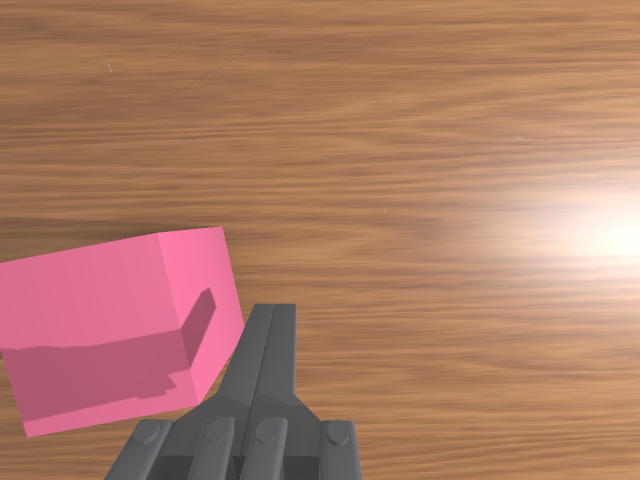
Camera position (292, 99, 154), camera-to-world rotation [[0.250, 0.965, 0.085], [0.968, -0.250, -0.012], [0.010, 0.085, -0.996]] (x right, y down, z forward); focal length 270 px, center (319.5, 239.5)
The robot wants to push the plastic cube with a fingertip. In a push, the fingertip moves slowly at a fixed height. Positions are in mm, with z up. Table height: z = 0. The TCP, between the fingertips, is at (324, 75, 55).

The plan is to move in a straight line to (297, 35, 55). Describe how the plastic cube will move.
It slides, and turns counterclockwise by about 20° (seen from above).

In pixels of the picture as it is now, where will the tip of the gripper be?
(152, 271)

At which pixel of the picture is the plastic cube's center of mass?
(146, 308)

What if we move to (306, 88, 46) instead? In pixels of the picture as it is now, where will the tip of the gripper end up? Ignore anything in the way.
(299, 255)

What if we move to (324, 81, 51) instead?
(292, 306)

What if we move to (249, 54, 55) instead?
(163, 128)

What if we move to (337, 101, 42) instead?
(347, 316)

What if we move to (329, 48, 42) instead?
(221, 329)

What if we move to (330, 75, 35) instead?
(285, 310)
